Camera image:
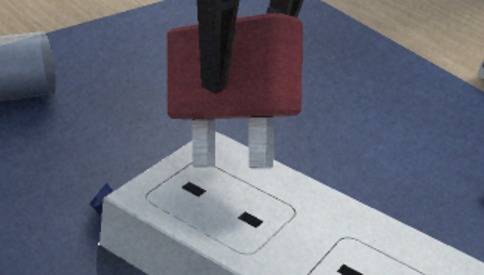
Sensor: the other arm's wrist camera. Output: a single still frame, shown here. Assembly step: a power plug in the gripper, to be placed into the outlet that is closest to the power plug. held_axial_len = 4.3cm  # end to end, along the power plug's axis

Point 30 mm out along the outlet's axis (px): (239,123)

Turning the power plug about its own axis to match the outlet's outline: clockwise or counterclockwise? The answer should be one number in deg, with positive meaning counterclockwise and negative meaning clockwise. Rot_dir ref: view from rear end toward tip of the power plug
7.5

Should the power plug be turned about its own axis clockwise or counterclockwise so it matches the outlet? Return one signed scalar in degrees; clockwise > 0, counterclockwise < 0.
-7.5

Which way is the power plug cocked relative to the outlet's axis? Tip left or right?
Right
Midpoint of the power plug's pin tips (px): (231,167)
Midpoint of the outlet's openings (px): (221,204)
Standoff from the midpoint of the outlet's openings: 13.3 mm
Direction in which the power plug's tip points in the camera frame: [0.00, 0.99, 0.13]
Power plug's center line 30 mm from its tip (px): (231,68)

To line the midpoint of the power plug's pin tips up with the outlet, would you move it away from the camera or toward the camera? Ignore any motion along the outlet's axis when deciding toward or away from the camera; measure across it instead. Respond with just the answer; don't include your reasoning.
Toward
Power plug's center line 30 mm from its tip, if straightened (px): (250,80)
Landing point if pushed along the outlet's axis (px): (223,201)

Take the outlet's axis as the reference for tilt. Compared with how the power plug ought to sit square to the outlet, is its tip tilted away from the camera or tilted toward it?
Toward it

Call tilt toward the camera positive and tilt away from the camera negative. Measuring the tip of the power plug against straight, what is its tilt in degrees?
+31.7°
